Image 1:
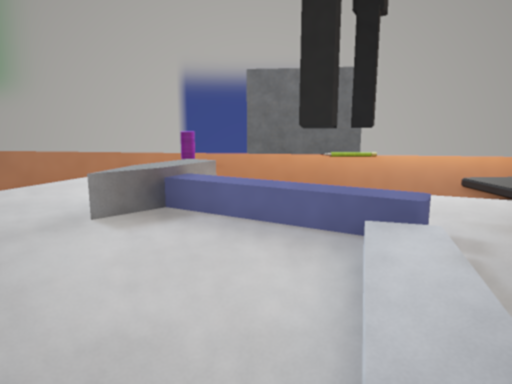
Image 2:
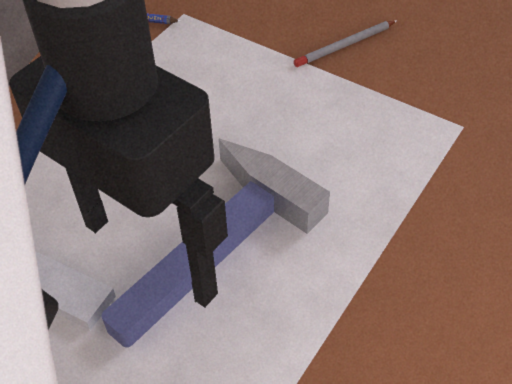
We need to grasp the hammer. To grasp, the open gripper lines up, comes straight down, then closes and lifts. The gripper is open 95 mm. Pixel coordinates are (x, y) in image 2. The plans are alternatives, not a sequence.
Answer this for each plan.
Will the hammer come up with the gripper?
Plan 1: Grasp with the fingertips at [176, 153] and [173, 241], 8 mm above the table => No.
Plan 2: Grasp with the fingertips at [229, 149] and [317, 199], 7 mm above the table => No.
